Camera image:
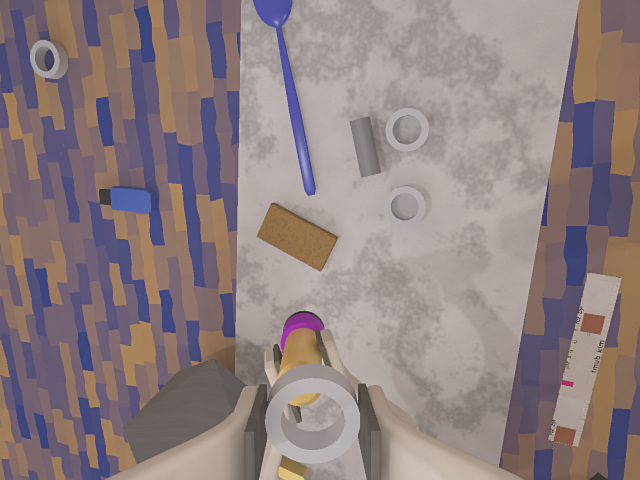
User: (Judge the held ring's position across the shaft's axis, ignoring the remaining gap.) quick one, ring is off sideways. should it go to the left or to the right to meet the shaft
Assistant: to the left
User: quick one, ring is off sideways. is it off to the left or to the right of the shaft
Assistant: to the right
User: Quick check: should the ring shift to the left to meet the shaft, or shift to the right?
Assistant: It should shift to the left.
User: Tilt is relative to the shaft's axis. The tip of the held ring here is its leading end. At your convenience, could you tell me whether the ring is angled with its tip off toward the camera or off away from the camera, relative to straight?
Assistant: Toward
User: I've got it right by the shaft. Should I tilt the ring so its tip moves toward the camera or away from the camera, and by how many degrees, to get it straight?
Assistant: Tip away from the camera, 9°
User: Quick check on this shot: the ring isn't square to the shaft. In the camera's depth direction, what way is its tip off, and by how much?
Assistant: Toward the camera, 9°
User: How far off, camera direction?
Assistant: 5 mm too close to the camera.
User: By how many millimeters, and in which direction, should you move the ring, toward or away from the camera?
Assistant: 5 mm away from the camera
